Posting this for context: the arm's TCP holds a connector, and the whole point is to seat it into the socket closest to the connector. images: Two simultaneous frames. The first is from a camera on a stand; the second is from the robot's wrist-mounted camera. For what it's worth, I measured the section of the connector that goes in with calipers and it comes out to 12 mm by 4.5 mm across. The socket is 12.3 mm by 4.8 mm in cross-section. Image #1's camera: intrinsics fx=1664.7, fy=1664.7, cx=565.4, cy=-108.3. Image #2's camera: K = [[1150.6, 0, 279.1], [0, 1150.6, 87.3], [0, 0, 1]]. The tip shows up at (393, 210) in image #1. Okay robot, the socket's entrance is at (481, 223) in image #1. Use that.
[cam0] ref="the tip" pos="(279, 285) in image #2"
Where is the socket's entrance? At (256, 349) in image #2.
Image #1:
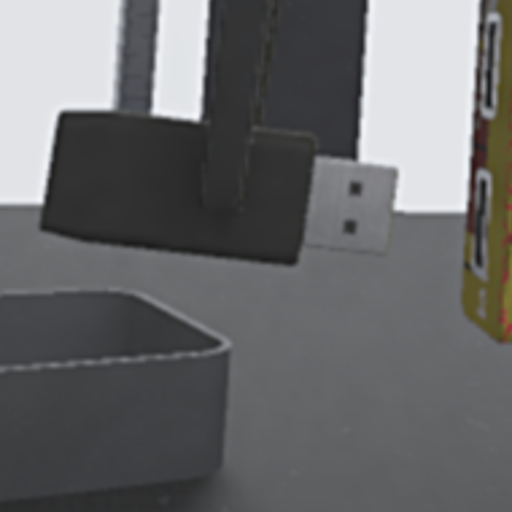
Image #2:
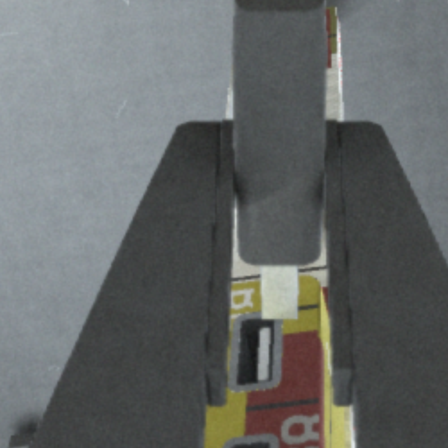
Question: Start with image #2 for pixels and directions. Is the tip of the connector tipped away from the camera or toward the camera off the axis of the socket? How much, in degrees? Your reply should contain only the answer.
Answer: Away, 7°
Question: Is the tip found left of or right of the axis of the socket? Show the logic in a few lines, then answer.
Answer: Tip at (279, 285), socket at (256, 349)
Gap along the axis ≈ 11.4 mm
Pushed straight in, it lands at (296, 348)
Its miss has a component of 38.8 px right
Scale that way ≈ 7.46 px/mm
Offset = 38.8 / 7.46 = 5.2 mm
=> Right
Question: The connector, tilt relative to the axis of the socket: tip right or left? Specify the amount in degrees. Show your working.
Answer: Tip at (279, 285)
30 mm back along its center line: (279, 99)
If it were straight, that would be at (228, 91)
The difference has a component of 45.7 px right
At about 8.76 px/mm, that's 45.7 / 8.76 = 5.2 mm
Its back end leans asin(5.2 / 30) = 10° that way, so its tip points left
=> Left, 10°
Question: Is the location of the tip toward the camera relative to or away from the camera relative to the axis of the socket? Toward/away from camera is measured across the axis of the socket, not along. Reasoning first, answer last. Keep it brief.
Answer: Image #2: tip at (279, 285), socket at (256, 349)
Image #1: tip at (393, 210), socket at (481, 223)
Let g be the gap along the axis, d the offset away from image #2's camera, and s the offset to the right in image #2
s ≈ 5.2 mm
In image #2 it looks 6.9 mm out along the axis: 0.73 g + 0.69 d - 0.02 s = 6.9
In image #1 it looks -1.5 mm across the axis (down is positive): 1.0 d + 0.07 s = -1.5
Solving: g = 11.4 mm, d = -1.9 mm
=> Toward
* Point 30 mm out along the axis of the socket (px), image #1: (266, 220)
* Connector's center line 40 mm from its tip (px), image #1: (105, 175)
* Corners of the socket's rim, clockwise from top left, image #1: (479, 176), (488, 180), (483, 270), (474, 264)
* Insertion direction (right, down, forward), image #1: [0.95, 0.07, 0.31]
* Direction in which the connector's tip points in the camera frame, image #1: [0.98, 0.14, 0.11]
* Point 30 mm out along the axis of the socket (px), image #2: (205, 173)
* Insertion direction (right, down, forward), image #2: [0.19, 0.83, 0.52]
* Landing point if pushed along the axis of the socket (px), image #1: (471, 211)
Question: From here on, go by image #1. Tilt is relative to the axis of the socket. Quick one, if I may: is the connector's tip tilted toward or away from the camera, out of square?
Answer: Toward
